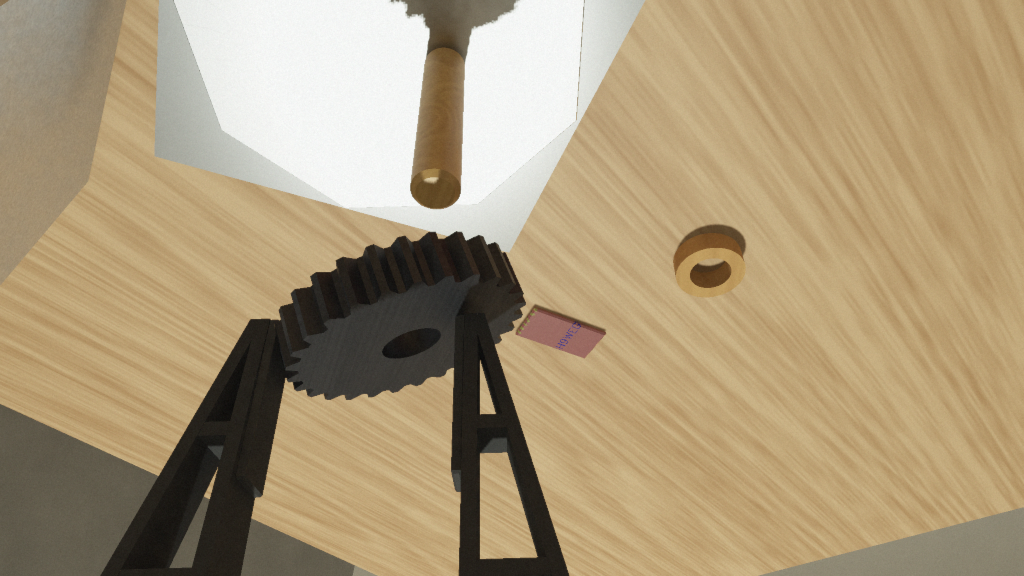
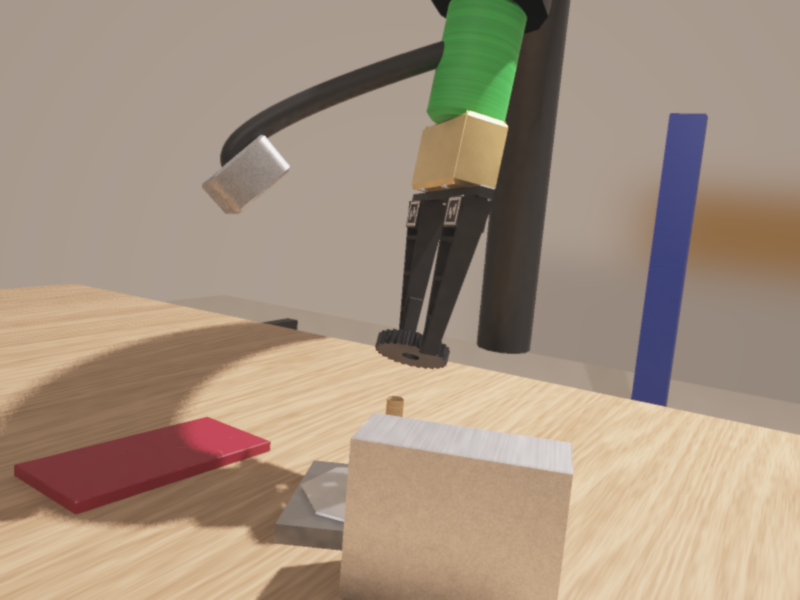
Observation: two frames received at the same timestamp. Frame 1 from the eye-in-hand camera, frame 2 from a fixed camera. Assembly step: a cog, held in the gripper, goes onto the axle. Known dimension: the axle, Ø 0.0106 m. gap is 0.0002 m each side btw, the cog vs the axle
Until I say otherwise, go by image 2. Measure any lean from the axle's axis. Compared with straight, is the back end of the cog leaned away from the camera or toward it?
Away from the camera
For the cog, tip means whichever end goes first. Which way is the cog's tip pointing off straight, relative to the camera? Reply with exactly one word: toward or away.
toward
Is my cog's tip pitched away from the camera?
No.
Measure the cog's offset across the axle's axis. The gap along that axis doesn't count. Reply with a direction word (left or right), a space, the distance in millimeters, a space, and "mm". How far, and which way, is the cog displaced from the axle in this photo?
right 6.8 mm
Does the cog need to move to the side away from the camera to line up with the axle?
Yes
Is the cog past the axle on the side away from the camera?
No
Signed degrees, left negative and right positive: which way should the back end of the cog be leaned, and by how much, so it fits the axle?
-8°
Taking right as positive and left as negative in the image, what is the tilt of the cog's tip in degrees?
-8°
